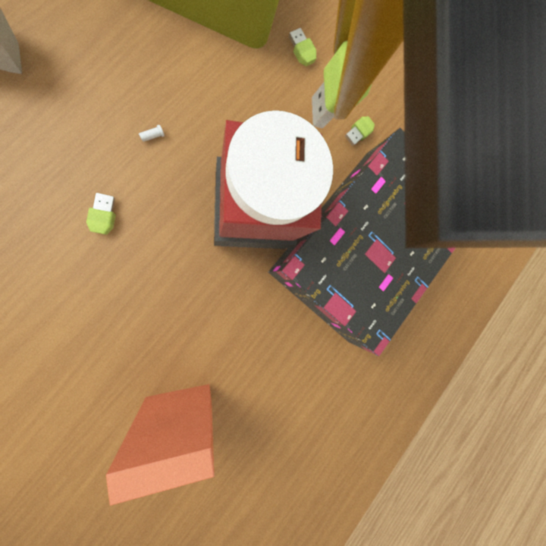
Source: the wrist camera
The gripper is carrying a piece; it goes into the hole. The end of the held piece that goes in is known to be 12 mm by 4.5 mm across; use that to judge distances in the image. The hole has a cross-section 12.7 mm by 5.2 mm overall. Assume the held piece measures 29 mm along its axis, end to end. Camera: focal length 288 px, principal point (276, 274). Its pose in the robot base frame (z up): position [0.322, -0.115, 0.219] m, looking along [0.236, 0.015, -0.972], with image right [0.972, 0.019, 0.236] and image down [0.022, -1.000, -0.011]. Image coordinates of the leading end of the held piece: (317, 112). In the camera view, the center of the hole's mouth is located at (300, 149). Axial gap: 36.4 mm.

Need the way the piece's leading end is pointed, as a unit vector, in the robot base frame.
[-0.17, -0.08, -0.98]
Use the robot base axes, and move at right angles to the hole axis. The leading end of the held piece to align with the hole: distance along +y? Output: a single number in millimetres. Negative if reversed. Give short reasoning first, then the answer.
Move right ≈ 5.1 mm, along [1.00, 0.02, 0.00]
Move toward the bottom of the picture ≈ -2.1 mm, along [0.02, -1.00, 0.00]
y: 5.1 × 0.02 + -2.1 × -1.0 = 2.2 mm
So: 2.2
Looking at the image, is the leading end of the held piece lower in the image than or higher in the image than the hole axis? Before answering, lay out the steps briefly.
Leading end at (317, 112), hole at (300, 149)
Gap along the axis ≈ 36.4 mm
Pushed straight in, it lands at (290, 152)
Its miss has a component of 4.0 px toward the bottom of the picture
Scale that way ≈ 1.93 px/mm
Offset = 4.0 / 1.93 = 2.1 mm
So: lower
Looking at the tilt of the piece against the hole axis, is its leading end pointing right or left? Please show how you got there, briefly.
Leading end at (317, 112)
10 mm back along its center line: (331, 96)
If it were straight, that would be at (327, 97)
The difference has a component of 4.5 px right
At about 2.63 px/mm, that's 4.5 / 2.63 = 1.7 mm
Its rear end leans asin(1.7 / 10) = 10° that way, so its leading end points left
So: left
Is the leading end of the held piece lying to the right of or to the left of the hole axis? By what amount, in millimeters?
left, 5.1 mm
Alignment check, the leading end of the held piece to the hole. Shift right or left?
right
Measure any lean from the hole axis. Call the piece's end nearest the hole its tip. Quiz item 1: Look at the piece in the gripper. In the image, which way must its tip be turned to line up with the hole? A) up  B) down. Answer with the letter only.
A
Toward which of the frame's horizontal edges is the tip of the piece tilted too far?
Toward the bottom edge
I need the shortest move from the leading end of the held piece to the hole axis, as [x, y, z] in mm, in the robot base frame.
[5.1, 2.2, 0.0]
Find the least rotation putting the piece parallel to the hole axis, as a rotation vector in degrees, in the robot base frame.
[5, -10, 0]
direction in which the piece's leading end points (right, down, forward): [-0.40, 0.09, 0.91]
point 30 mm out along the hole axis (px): (322, 118)
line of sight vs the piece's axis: 46 degrees
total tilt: 11 degrees
